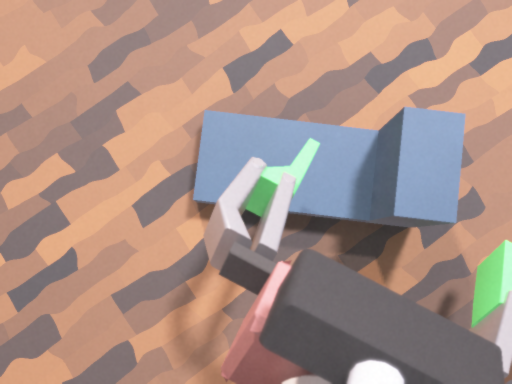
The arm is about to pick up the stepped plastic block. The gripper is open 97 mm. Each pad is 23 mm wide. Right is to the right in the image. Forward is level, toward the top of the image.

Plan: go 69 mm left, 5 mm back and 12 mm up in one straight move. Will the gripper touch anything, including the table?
No
